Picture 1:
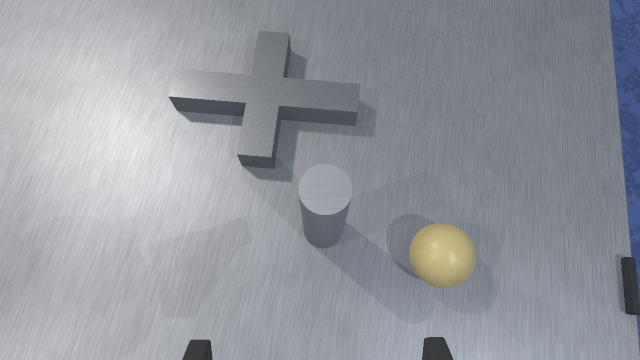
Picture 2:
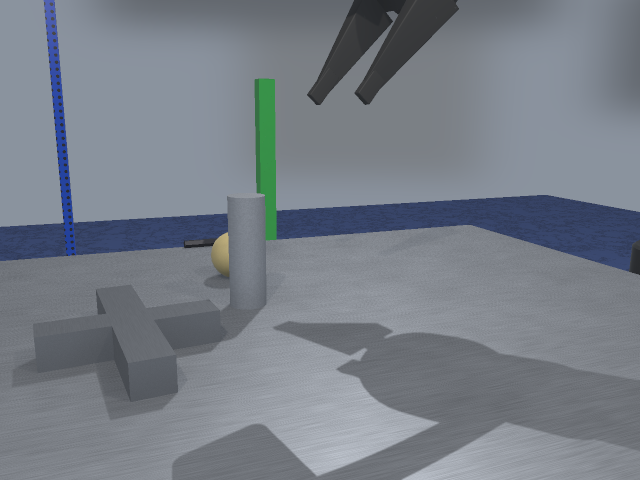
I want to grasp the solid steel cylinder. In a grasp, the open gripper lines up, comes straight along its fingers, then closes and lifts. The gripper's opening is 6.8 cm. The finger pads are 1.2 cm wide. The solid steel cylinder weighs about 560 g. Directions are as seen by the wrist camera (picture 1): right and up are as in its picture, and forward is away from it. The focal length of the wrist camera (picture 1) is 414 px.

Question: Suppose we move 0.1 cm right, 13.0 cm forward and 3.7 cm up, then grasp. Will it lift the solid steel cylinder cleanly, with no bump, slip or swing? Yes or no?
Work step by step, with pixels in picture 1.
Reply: Open fingertips: (267, 211) and (373, 211)
Their height above the table: 6.4 cm
Way in: clear.
The fingers overlap it by 2.4 cm from their tips.
Width at the pads: 3.0 cm
Once gripped, the pads press on it head-on.
Weight: about 560 g
Center of mass: (324, 212)
The pads can hold that.
Answer: Yes

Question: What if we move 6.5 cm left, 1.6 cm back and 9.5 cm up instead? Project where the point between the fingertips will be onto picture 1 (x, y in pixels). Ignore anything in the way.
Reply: (91, 48)

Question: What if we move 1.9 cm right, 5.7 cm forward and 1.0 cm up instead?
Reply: (358, 282)

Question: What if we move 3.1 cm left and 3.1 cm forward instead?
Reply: (240, 322)

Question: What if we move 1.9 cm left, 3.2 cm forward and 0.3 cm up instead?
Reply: (270, 316)

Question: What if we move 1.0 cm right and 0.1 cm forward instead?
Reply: (346, 354)
